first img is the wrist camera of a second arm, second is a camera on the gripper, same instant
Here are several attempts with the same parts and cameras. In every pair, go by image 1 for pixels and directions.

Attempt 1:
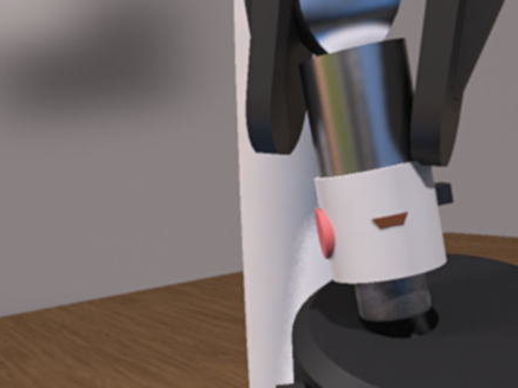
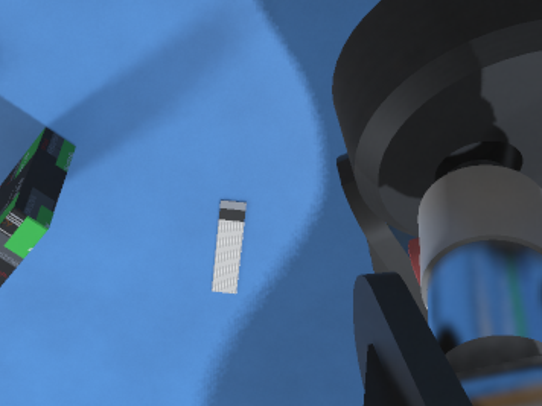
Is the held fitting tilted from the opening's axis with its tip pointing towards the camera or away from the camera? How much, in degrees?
19° towards
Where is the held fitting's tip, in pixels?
[395, 311]
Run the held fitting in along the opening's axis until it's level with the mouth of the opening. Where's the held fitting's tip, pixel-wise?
[395, 322]

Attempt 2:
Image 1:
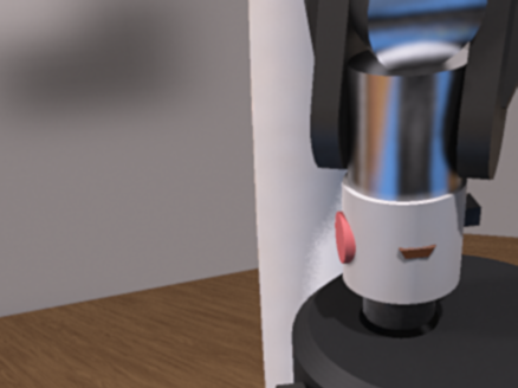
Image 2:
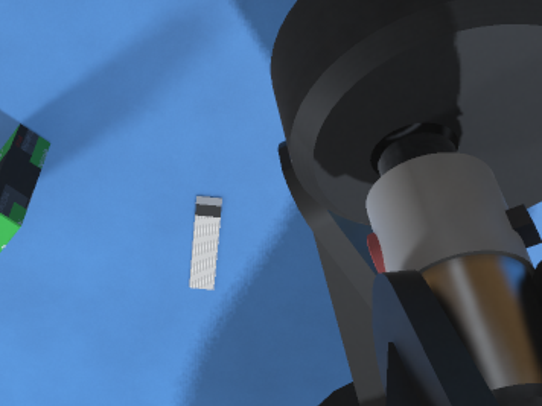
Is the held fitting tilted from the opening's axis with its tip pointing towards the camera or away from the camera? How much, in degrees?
0°
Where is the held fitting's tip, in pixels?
[398, 312]
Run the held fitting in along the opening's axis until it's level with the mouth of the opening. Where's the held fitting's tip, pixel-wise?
[398, 316]

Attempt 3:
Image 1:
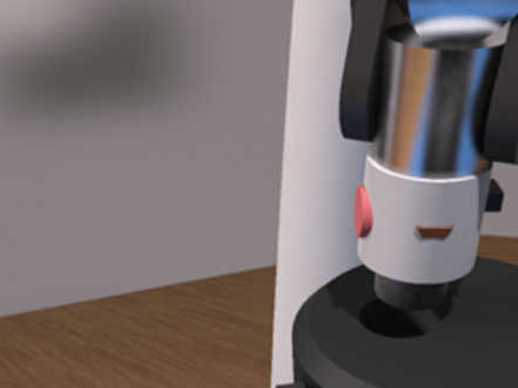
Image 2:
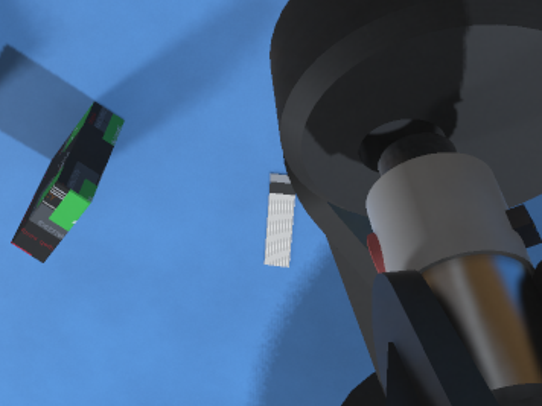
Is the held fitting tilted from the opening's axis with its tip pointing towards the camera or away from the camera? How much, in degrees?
0°
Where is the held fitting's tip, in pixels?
[409, 292]
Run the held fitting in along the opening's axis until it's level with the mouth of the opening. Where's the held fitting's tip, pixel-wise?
[408, 311]

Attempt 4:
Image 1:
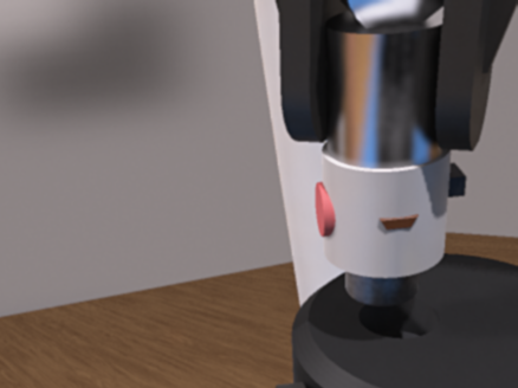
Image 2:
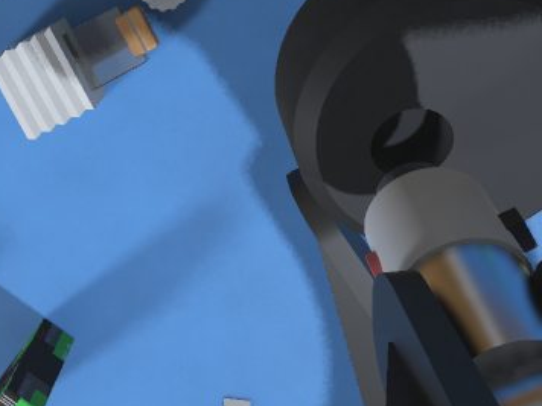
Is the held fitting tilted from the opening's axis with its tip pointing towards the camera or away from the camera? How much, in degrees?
0°
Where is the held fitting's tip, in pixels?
[381, 288]
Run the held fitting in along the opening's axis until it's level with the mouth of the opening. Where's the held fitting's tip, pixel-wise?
[380, 326]
